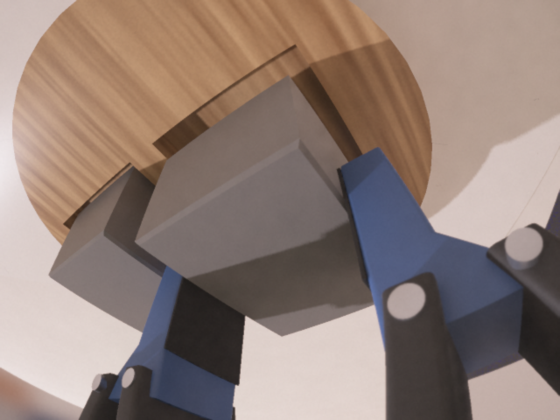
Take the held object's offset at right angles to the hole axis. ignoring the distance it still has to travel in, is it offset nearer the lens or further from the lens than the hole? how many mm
further from the lens, 3 mm
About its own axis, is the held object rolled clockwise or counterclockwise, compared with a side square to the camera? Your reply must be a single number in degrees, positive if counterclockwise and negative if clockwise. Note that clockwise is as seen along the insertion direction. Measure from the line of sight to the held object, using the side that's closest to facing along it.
31.4
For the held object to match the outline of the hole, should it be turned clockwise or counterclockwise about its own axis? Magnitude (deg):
Clockwise, 1.3°
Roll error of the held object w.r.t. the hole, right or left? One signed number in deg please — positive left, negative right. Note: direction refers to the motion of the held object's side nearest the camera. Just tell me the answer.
1.3
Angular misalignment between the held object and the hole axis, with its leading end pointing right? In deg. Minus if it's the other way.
0.0
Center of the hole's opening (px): (281, 175)
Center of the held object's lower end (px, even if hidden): (282, 186)
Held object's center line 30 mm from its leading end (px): (286, 265)
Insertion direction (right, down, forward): [-0.03, -0.68, 0.73]
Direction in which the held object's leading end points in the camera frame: [-0.03, -0.68, 0.73]
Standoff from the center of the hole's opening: 2 mm
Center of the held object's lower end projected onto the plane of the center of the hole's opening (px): (281, 182)
